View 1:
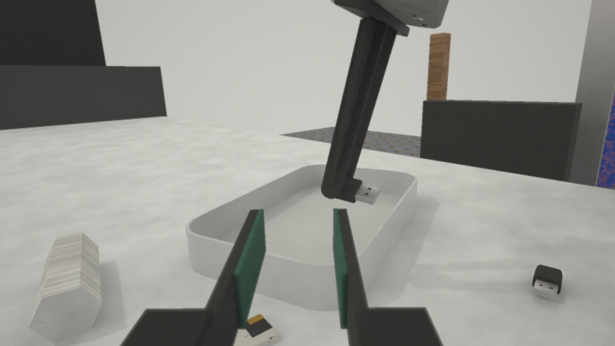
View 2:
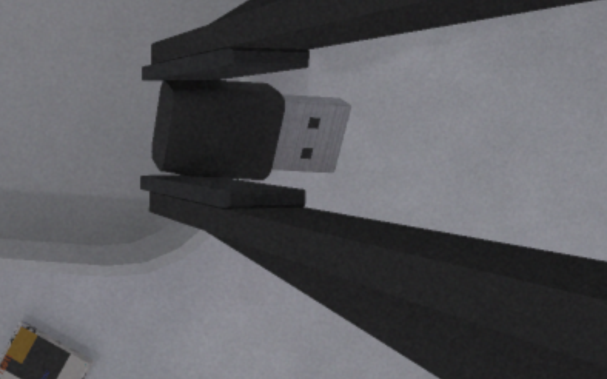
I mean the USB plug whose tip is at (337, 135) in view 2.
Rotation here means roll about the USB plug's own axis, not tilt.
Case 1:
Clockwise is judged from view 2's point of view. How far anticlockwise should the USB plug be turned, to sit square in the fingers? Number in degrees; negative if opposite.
+19
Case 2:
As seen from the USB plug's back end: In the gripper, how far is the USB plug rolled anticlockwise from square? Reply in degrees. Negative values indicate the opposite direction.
-19
